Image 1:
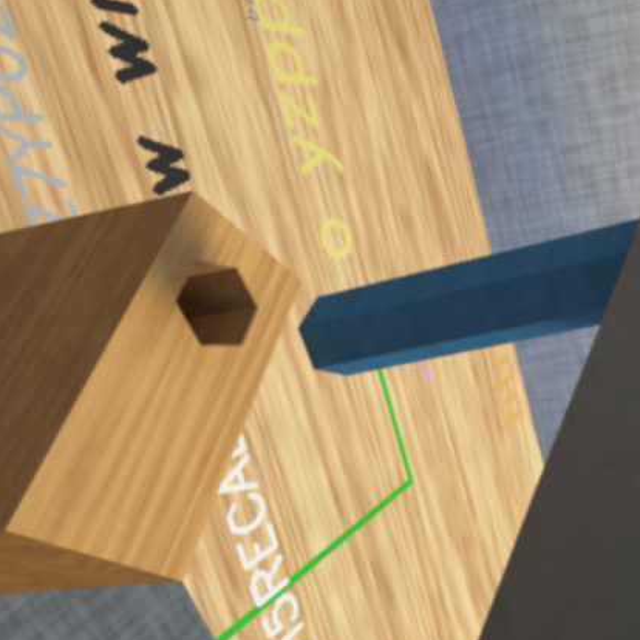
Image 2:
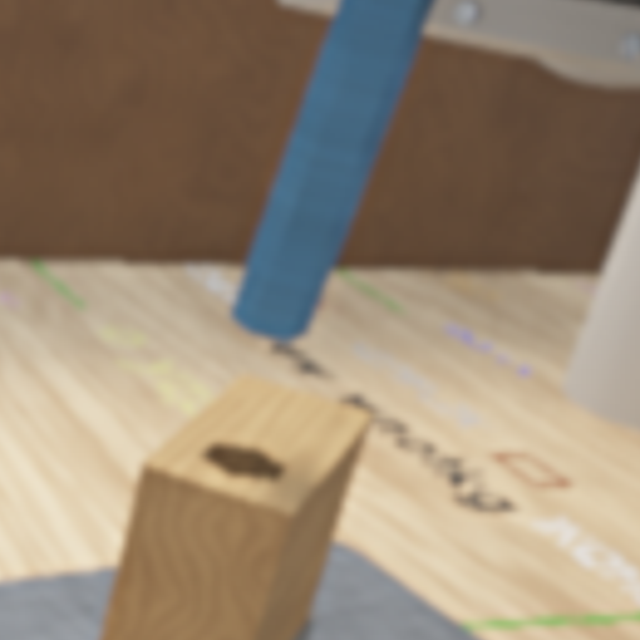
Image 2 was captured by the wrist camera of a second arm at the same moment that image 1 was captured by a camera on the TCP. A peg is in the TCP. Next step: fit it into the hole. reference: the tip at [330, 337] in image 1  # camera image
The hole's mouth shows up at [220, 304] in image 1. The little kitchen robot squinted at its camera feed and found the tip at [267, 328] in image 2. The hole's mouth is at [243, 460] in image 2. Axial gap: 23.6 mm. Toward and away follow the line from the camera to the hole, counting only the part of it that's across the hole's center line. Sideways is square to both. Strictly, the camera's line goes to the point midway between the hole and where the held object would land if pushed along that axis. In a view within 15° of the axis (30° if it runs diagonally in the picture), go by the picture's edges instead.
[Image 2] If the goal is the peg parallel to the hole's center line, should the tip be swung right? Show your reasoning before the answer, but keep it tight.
Tip at [267, 328]
50 mm back along its center line: [364, 63]
If it were straight, that would be at [340, 57]
The difference has a component of 24.3 px right
At about 6.07 px/mm, that's 24.3 / 6.07 = 4.0 mm
Its rear end leans asin(4.0 / 50) = 5° that way, so its tip points left
So: yes
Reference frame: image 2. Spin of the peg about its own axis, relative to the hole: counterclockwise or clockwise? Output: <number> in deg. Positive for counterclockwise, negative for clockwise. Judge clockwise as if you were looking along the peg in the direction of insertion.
-11
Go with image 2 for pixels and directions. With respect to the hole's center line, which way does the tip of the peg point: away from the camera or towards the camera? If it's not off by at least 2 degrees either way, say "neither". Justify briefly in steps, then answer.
If it were straight, the peg would be seen about 72° from end-on
It's seen about 71° from end-on
Its rear end leans 72 - 71 = 1° towards the camera, so its tip points away from the camera
So: neither
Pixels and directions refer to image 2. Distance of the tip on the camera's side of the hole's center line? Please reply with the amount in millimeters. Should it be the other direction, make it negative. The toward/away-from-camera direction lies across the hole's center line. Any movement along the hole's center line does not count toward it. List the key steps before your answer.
Image 2: tip at [267, 328], hole at [243, 460]
Image 1: tip at [330, 337], hole at [220, 304]
Let g be the gap along the axis, d the offset away from image 2's camera, and s the offset to the right in image 2
s ≈ -2.2 mm
In image 2 it looks 25.3 mm out along the axis: 0.92 g + 0.39 d = 25.3
In image 1 it looks 9.0 mm across the axis (down is positive): 0.86 d - 0.5 s = 9.0
Solving: g = 23.6 mm, d = 9.2 mm
So: -9.2
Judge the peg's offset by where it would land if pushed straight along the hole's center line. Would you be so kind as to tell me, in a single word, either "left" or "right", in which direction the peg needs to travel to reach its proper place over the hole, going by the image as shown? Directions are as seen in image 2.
right
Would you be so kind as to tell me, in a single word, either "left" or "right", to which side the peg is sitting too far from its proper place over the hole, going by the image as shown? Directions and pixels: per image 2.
left
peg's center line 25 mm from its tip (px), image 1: [451, 310]
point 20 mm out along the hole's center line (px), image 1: [312, 288]
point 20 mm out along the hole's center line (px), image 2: [270, 363]
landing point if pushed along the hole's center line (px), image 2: [236, 440]
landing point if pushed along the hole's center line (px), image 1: [219, 354]
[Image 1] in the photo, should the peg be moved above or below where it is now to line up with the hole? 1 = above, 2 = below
1
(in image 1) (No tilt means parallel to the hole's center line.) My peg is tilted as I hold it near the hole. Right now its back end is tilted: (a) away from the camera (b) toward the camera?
b
